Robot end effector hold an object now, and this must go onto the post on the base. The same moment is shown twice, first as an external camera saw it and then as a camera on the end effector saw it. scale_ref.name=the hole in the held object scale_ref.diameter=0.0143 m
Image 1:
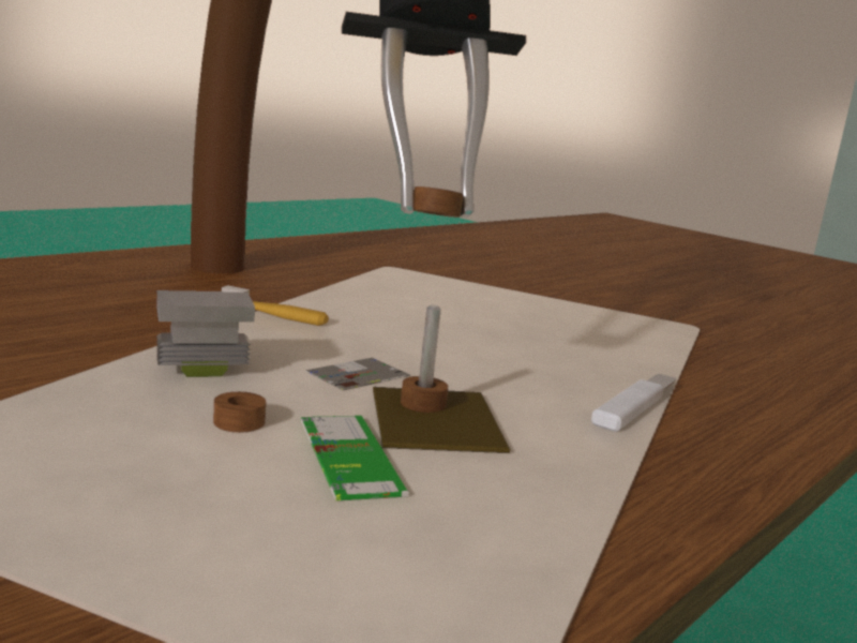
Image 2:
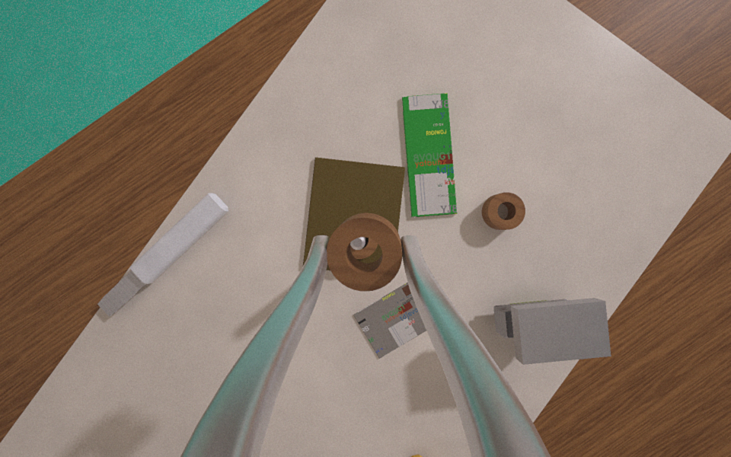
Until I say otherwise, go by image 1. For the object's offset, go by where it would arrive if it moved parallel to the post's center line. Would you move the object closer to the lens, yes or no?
No

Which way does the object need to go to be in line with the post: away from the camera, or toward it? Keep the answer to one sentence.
It needs to go away from the camera.

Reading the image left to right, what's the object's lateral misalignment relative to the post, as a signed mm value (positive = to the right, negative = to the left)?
-5 mm

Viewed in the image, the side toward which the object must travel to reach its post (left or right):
Right

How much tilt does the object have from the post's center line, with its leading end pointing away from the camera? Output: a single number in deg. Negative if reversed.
-11.8

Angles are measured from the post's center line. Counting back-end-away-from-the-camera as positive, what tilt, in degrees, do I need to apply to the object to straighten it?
-11.8 degrees
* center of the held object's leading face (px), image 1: [435, 213]
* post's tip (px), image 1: [434, 305]
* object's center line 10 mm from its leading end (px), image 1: [438, 196]
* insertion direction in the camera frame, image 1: [-0.11, 0.95, 0.28]
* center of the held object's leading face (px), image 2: [366, 246]
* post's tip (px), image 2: [357, 242]
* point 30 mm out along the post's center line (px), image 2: [356, 245]
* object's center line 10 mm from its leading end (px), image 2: [364, 253]
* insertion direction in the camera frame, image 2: [0.00, 0.00, 1.00]
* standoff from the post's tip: 5.7 cm
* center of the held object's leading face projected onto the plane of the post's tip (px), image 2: [366, 241]
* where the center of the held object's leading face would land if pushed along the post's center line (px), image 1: [425, 305]

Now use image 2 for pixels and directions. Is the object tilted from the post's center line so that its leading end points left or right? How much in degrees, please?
right, 5.1°

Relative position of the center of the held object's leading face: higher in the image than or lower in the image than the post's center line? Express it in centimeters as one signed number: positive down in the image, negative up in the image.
0.0
